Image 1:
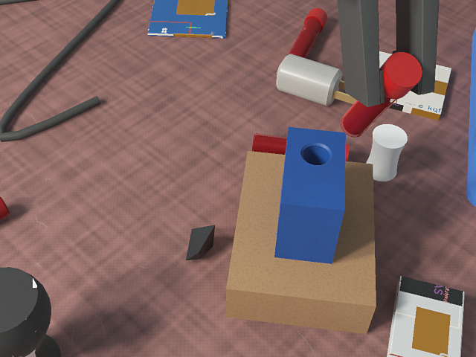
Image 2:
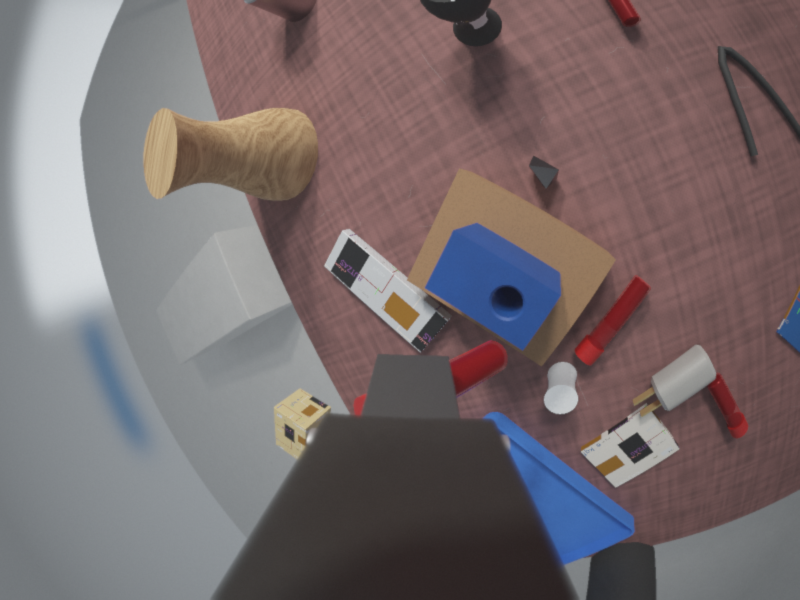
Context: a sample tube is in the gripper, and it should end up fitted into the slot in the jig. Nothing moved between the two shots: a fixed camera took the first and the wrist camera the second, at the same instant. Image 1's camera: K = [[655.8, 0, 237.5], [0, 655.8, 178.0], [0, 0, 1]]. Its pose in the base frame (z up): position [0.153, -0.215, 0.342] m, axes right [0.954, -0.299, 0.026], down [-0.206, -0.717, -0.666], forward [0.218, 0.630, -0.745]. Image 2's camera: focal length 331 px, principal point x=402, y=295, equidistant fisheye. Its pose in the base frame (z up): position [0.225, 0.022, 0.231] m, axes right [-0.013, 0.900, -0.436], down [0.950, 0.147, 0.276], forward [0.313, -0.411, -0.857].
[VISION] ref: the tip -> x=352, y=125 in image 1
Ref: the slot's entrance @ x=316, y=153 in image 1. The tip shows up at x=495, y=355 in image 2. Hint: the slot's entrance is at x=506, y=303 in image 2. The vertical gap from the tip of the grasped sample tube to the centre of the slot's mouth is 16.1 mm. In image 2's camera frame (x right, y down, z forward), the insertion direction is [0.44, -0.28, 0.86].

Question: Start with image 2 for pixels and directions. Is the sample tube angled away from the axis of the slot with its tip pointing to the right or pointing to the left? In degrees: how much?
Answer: Right, 23.9 degrees

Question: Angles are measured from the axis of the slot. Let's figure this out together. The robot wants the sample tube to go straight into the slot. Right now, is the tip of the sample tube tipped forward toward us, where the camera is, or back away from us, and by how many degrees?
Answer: Forward toward us, 9.1 degrees.

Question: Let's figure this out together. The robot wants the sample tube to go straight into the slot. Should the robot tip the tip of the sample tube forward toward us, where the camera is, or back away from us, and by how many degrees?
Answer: Back away from us, 9.1 degrees.

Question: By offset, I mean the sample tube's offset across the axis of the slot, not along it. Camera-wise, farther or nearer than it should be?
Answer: Farther
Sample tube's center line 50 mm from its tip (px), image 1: x=390, y=84
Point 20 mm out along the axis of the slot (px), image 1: x=320, y=126
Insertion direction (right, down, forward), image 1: [-0.03, 0.67, 0.75]
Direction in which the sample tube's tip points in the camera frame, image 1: [-0.18, 0.30, 0.94]
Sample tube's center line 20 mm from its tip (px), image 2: x=465, y=372
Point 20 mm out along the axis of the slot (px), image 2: x=499, y=318
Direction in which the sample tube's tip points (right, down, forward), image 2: [0.78, -0.21, 0.59]
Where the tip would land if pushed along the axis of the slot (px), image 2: x=502, y=340
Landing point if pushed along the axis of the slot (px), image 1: x=348, y=146

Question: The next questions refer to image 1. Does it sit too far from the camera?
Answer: Yes.

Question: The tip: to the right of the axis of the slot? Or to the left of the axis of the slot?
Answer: Right

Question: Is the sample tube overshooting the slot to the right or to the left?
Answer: right
